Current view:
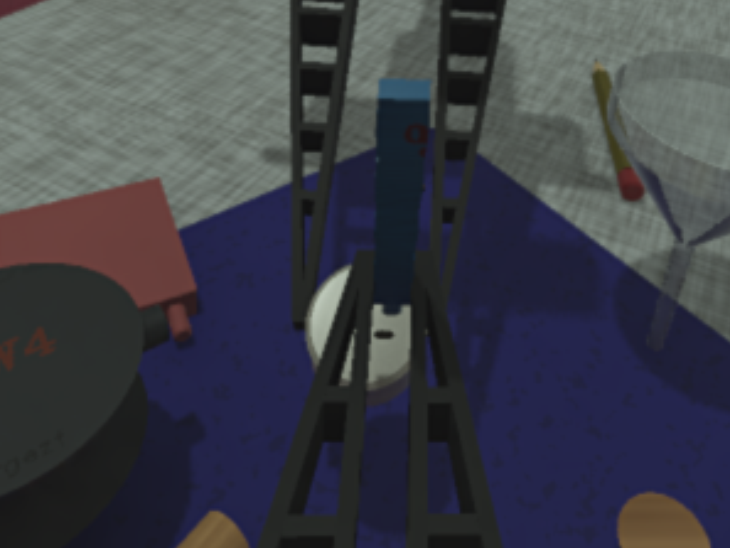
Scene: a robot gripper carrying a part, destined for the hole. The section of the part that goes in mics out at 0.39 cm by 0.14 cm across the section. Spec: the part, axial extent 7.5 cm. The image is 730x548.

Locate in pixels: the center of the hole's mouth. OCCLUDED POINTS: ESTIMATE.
[383, 334]

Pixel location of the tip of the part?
[391, 312]

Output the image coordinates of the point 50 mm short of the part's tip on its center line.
[398, 187]

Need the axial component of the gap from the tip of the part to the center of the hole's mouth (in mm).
18.8 mm

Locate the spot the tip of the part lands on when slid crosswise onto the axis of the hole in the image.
[384, 305]

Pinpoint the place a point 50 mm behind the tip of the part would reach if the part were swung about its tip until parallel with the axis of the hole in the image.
[397, 201]

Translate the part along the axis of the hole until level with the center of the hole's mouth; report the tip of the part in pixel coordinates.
[389, 340]

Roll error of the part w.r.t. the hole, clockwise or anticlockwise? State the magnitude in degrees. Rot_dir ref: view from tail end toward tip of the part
Unclear from this view: probably between 11 degrees clockwise and 21 degrees anticlockwise. I'd look again from closer, or from another side.

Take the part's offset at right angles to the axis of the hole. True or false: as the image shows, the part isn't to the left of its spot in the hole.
True

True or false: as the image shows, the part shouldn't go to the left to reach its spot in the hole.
False

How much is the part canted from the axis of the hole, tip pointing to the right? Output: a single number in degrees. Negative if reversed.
0

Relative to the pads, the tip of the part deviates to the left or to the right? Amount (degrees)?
0 degrees

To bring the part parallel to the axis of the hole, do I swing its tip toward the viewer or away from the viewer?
Away

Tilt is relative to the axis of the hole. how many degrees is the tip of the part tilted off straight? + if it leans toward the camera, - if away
+3°

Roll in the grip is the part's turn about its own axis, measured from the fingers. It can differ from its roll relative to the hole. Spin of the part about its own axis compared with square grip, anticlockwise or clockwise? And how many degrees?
Can't tell exactly from this view: probably between 9 degrees clockwise and 23 degrees anticlockwise. A closer look or another angle would help.

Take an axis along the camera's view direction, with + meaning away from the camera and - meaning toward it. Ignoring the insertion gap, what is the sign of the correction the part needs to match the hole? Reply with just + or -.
+

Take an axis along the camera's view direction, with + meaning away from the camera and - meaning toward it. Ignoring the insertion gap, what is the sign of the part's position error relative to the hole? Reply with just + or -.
-
